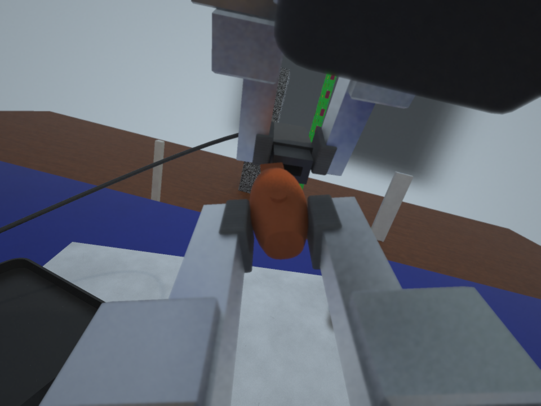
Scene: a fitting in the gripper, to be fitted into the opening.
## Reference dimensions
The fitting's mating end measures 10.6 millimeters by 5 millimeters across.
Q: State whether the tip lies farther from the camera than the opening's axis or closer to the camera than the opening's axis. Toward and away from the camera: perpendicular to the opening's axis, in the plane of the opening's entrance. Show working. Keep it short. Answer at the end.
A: Tip at x=271, y=167, opening at x=290, y=170
Gap along the axis ≈ 0.9 mm
Pushed straight in, it lands at x=271, y=166
Its miss has a component of 5.1 px closer to the camera
Scale that way ≈ 1.87 px/mm
Offset = 5.1 / 1.87 = 2.7 mm
=> Closer
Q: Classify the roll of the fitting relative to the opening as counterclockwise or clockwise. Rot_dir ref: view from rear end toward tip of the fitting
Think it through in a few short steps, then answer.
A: Across its tip, its midline runs from x=261, y=168 to x=282, y=166
Matched to the opening, that would run from x=261, y=166 to x=281, y=169
So it's rolled about 13° counterclockwise
=> Counterclockwise
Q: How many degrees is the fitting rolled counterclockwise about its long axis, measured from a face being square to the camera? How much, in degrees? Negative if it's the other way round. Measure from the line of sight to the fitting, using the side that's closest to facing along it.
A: -5
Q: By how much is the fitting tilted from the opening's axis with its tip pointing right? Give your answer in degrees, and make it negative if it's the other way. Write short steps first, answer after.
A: Tip at x=271, y=167
50 mm back along its center line: x=283, y=242
If it were straight, that would be at x=272, y=241
The difference has a component of 10.5 px right
At about 3.23 px/mm, that's 10.5 / 3.23 = 3.3 mm
Its rear end leans asin(3.3 / 50) = 4° that way, so its tip points left
=> -4
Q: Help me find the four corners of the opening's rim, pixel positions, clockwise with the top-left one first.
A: x=280, y=163, x=303, y=167, x=300, y=176, x=278, y=173
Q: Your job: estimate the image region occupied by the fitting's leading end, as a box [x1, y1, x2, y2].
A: [260, 162, 282, 173]
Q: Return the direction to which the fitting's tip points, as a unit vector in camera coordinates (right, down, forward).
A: [-0.07, -0.58, 0.81]
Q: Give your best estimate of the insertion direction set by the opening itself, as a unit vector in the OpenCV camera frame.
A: [0.00, -0.57, 0.82]
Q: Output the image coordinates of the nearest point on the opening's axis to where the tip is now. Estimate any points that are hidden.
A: x=290, y=171
